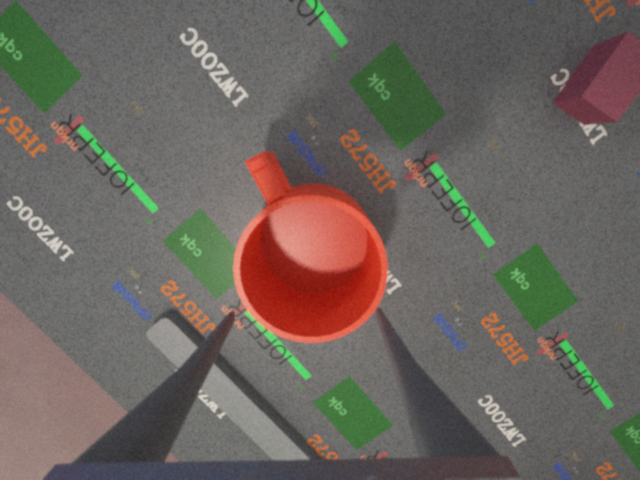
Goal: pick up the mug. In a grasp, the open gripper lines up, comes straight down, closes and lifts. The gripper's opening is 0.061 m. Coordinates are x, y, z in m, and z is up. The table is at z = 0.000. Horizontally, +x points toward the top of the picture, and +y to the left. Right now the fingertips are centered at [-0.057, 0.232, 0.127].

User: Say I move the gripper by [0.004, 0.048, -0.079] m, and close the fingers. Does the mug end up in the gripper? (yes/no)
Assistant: yes

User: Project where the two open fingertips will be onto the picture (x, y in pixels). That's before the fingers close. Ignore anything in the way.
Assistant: [187, 257] and [283, 254]

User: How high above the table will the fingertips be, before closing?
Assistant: 0.048 m
